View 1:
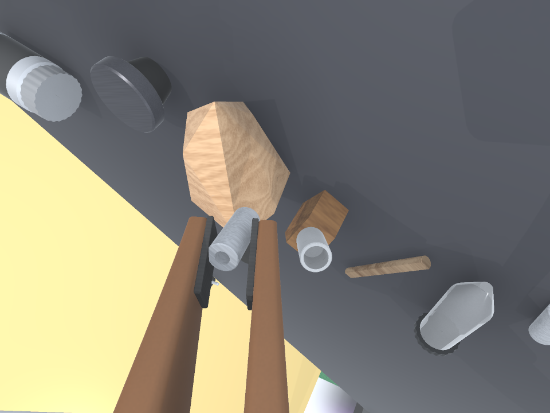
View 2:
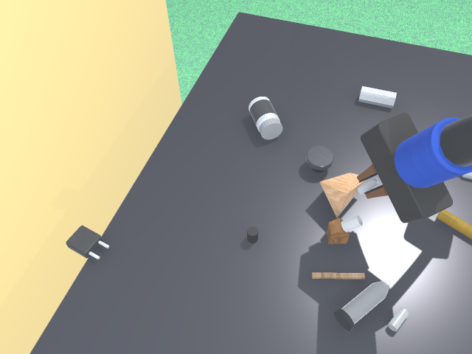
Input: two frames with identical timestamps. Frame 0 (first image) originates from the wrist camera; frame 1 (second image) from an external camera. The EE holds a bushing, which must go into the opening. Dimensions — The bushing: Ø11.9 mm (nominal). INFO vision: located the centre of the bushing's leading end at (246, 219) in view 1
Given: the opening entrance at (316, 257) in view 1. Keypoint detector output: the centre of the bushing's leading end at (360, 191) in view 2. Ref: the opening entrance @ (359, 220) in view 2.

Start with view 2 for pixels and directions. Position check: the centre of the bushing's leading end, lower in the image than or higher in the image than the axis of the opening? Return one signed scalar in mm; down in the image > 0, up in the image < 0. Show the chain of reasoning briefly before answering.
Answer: Tip at (360, 191), opening at (359, 220)
Gap along the axis ≈ 11.1 mm
Pushed straight in, it lands at (353, 194)
Its miss has a component of 26.0 px up in the image
Scale that way ≈ 0.76 px/mm
Offset = 26.0 / 0.76 = 34.2 mm
=> -34.2
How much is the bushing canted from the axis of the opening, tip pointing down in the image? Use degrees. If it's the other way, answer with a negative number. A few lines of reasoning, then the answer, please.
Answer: Tip at (360, 191)
20 mm back along its center line: (371, 183)
If it were straight, that would be at (374, 185)
The difference has a component of 3.2 px up in the image
At about 0.77 px/mm, that's 3.2 / 0.77 = 4.2 mm
Its rear end leans asin(4.2 / 20) = 12° that way, so its tip points down in the image
=> +12
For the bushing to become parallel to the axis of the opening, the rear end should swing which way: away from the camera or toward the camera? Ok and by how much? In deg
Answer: Away, 14 deg
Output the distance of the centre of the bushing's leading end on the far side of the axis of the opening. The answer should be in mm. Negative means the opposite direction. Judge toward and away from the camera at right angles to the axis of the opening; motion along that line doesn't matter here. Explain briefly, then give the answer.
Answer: View 2: tip at (360, 191), opening at (359, 220)
View 1: tip at (246, 219), opening at (316, 257)
Let g be the gap along the axis, d the offset away from view 2's camera, and s the offset downward in view 2
s ≈ -34.0 mm
In view 2 it looks 17.1 mm out along the axis: 0.94 g + 0.35 d + 0.01 s = 17.1
In view 1 it looks -23.9 mm out along the axis: 0.43 g - 0.83 d + 0.36 s = -23.9
Solving: g = 11.2 mm, d = 19.8 mm
=> +19.8
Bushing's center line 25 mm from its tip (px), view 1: (225, 253)
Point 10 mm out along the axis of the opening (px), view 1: (319, 267)
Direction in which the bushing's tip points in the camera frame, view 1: [0.23, -0.45, 0.87]
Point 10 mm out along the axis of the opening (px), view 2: (366, 217)
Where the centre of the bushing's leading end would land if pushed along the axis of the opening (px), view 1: (248, 212)
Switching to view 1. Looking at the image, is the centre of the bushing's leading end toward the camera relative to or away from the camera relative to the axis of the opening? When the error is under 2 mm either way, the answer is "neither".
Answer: Toward
